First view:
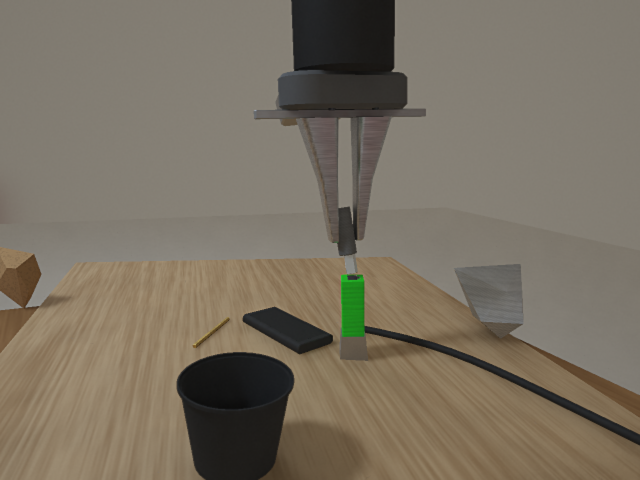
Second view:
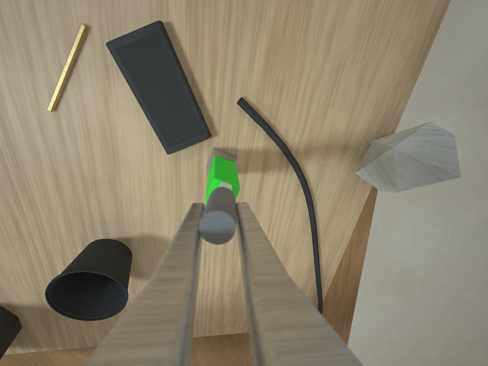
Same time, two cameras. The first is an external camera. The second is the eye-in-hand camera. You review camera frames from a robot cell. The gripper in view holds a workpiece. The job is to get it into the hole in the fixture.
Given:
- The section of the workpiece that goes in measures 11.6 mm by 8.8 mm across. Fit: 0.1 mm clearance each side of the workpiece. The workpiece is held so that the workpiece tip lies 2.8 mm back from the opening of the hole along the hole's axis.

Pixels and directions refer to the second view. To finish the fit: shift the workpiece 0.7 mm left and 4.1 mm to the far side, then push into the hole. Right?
Not yet. Swing the workpiece's back end 3° right and 12° to the far side, pivoting on its tip. Then make that move, and guide it straight in.
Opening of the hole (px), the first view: (352, 277)
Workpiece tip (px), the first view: (350, 272)
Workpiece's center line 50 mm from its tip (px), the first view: (341, 210)
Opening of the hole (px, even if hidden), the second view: (222, 195)
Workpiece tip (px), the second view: (223, 192)
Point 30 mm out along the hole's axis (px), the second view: (223, 223)
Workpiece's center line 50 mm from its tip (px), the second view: (217, 225)
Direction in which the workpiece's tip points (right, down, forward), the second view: [-0.03, -0.24, 0.97]
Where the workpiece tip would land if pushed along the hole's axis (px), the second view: (223, 189)
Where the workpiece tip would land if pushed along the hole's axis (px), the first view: (350, 276)
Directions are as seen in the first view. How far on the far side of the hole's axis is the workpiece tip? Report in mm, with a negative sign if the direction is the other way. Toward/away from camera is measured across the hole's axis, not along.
3.9
